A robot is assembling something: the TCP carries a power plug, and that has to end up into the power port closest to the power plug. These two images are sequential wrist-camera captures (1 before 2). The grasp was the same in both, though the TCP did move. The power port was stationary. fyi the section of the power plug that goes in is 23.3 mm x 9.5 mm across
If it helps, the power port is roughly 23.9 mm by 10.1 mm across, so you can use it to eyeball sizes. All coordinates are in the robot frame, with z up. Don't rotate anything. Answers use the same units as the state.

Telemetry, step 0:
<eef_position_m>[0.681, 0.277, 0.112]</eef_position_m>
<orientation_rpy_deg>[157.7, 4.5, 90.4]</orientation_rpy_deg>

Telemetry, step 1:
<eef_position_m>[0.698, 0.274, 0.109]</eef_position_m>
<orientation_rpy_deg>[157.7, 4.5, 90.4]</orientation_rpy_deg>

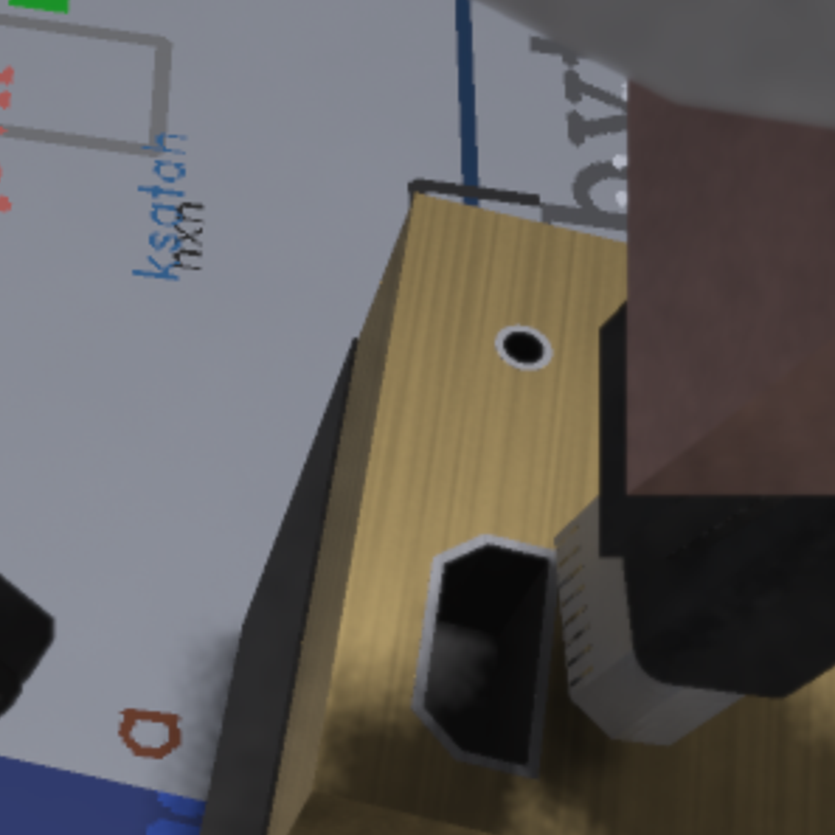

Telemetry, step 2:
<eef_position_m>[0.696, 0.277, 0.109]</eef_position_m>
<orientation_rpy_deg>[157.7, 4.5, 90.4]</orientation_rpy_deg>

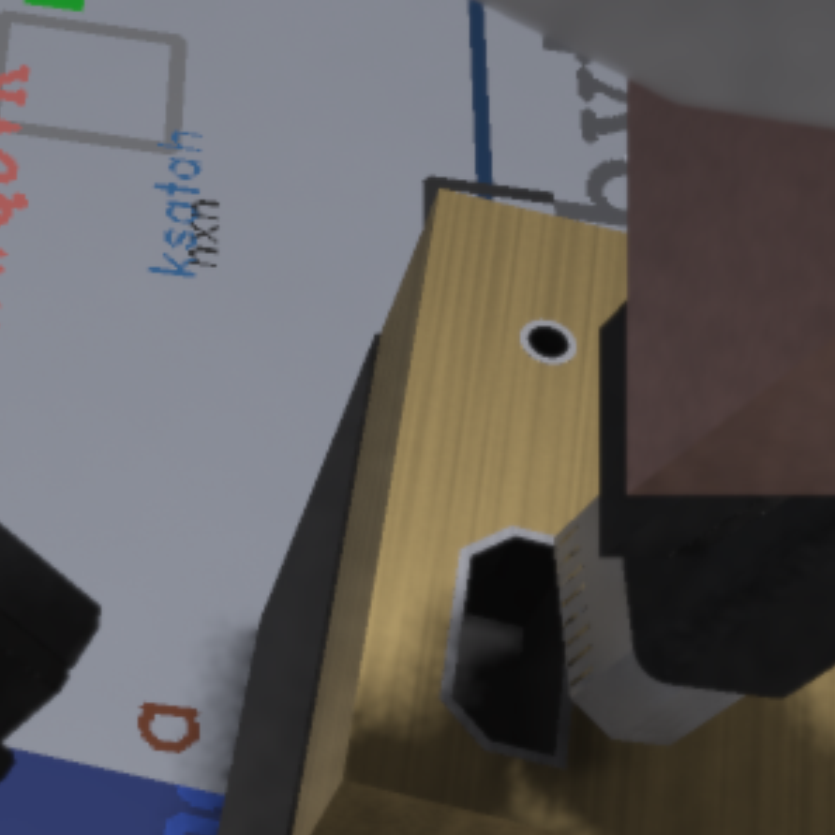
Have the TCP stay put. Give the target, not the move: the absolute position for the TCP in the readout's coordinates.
[0.696, 0.277, 0.109]
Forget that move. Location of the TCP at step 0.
[0.681, 0.277, 0.112]
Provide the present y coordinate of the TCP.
0.277 m
